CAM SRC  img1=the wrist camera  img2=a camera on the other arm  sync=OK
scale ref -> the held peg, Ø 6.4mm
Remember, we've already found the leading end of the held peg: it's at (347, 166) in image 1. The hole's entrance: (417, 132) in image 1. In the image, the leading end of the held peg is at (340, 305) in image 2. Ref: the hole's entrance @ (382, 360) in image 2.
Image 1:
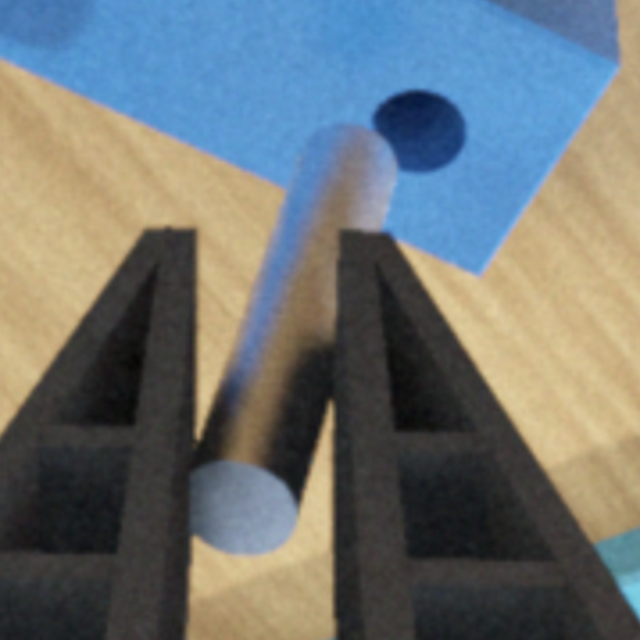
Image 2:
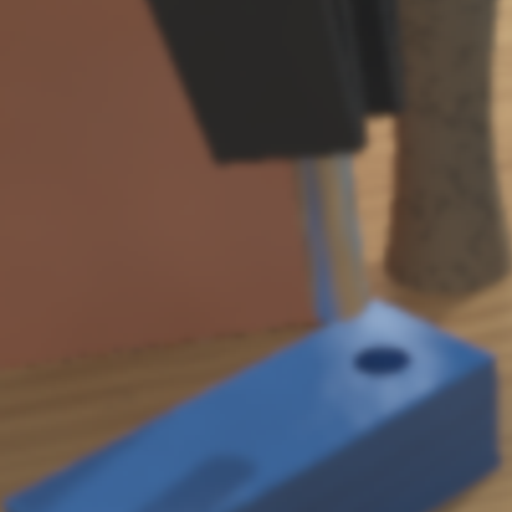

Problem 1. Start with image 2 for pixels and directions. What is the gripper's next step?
Swing the held peg's back end 3° right and 6° to the far side, pivoting on its leading end. Move the held peg 0.4 cm right and 0.3 cm to the far side. Then push it straight in.
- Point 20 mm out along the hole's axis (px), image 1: (406, 301)
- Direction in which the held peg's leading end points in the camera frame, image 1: [0.18, -0.59, 0.79]
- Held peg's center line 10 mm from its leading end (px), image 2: (330, 228)
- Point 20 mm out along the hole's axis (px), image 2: (371, 201)
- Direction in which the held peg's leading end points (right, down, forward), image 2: [0.08, 0.78, 0.62]
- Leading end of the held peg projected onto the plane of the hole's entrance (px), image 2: (346, 376)
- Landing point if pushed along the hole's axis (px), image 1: (355, 94)
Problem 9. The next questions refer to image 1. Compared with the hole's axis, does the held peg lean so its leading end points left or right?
Right
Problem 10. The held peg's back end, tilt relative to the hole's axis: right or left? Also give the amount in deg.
6° left
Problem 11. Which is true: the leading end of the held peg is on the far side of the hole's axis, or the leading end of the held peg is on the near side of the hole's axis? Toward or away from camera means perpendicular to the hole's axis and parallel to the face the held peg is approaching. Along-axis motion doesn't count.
Near side
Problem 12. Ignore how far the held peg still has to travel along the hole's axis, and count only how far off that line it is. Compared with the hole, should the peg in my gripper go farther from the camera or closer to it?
It should go farther from the camera.
